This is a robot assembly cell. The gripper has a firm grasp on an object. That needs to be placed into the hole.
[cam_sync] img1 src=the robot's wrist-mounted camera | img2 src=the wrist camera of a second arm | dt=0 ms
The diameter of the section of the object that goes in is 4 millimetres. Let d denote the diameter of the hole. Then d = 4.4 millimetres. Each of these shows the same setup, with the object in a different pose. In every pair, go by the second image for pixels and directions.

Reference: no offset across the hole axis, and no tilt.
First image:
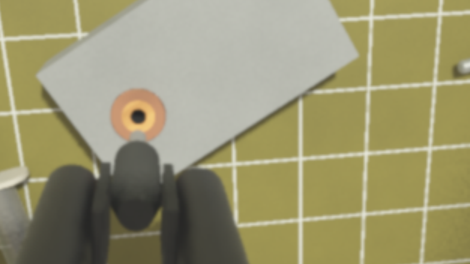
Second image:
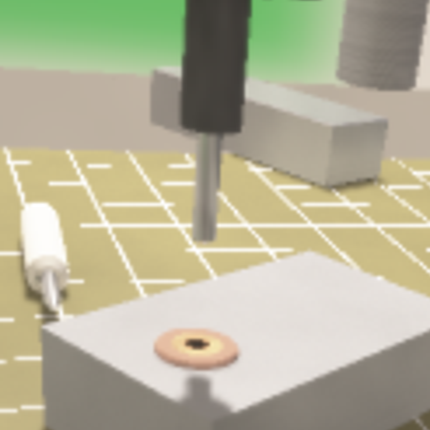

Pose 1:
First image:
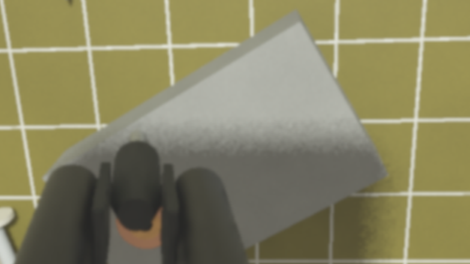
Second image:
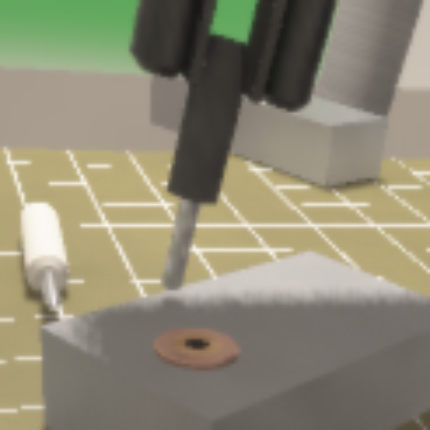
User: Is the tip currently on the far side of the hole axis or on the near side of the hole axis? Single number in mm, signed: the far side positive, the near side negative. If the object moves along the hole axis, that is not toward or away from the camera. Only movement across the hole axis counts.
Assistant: 23.2
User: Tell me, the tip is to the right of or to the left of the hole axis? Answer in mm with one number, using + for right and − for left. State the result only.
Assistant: -5.3

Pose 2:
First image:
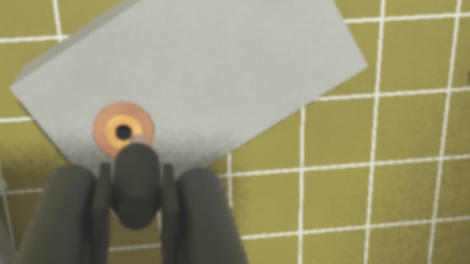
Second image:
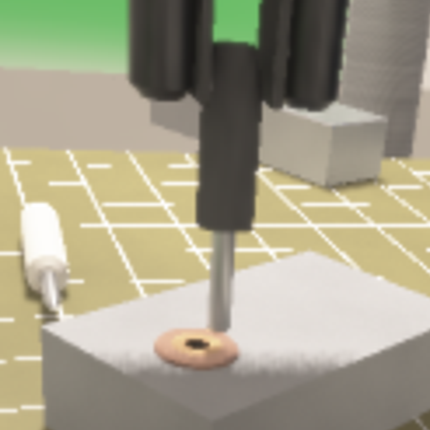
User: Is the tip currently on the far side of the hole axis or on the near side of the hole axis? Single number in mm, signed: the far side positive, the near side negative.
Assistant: -0.3
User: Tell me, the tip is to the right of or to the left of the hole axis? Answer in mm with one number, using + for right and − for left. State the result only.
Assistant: 3.5

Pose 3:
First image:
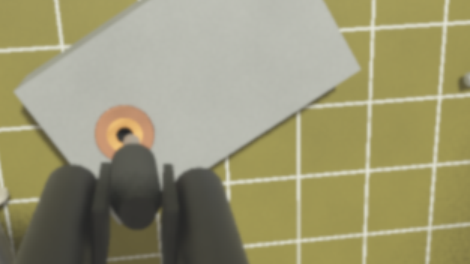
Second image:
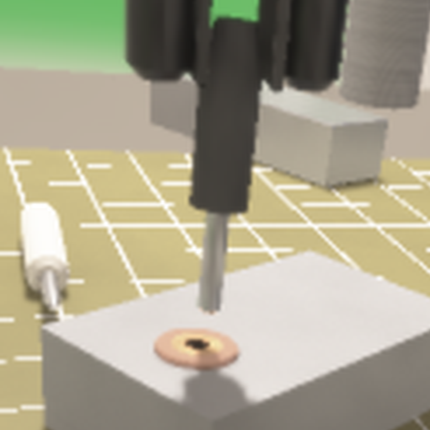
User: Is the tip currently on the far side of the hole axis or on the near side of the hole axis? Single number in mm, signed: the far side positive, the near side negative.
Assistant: 0.6
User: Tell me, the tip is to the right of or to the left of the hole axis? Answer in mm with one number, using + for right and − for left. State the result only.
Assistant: 1.7
